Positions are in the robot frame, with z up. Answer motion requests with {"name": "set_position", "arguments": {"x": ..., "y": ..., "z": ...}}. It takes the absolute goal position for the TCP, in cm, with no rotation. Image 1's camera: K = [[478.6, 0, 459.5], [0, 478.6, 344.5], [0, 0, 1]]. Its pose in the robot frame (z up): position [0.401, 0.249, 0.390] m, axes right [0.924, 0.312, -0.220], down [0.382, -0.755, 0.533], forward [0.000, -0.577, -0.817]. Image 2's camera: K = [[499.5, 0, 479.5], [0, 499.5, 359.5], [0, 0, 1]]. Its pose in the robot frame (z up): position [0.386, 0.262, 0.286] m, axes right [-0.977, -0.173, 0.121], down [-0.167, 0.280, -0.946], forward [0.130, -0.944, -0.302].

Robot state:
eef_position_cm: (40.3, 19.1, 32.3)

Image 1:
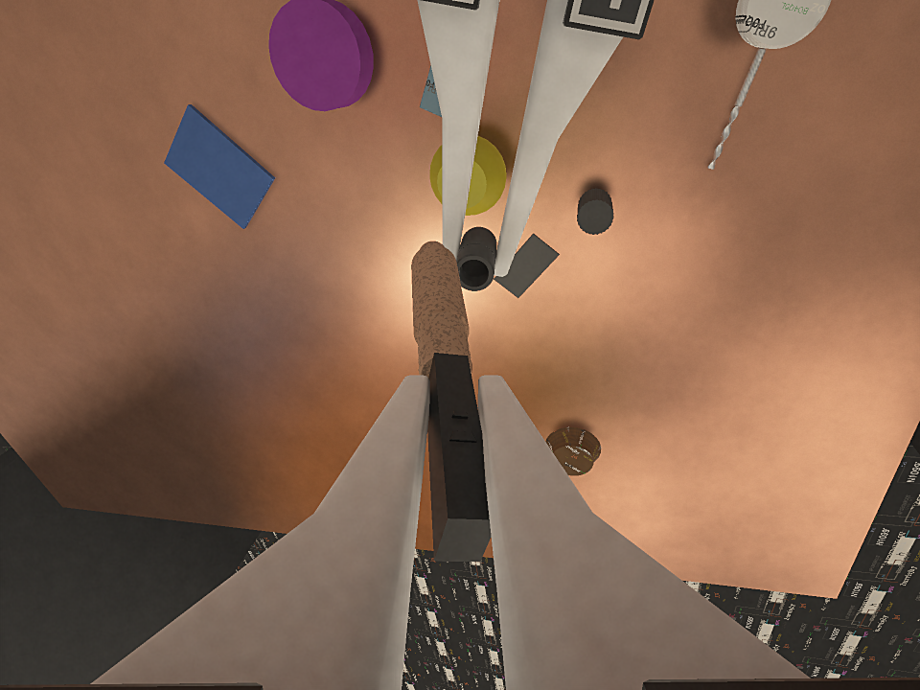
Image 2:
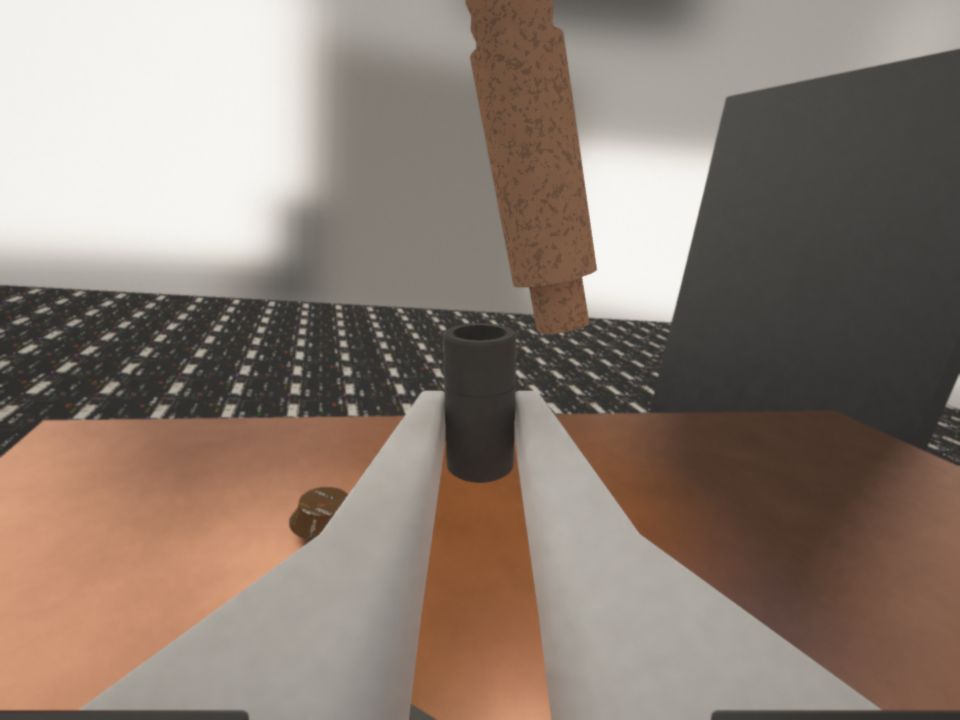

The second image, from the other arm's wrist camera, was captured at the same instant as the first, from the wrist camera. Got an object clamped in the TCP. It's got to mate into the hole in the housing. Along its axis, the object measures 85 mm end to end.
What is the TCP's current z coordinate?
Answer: 32.3

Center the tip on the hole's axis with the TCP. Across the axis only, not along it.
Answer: {"name": "set_position", "arguments": {"x": 41.6, "y": 18.8, "z": 32.2}}

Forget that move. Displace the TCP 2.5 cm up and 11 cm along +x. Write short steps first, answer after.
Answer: Now at (40.3, 19.1, 32.3)
Move by (11.0, 0.0, 2.5)
x: 40.3 + 11.0 = 51.3
y: 19.1 + 0.0 = 19.1
z: 32.3 + 2.5 = 34.8
=> {"name": "set_position", "arguments": {"x": 51.3, "y": 19.1, "z": 34.8}}
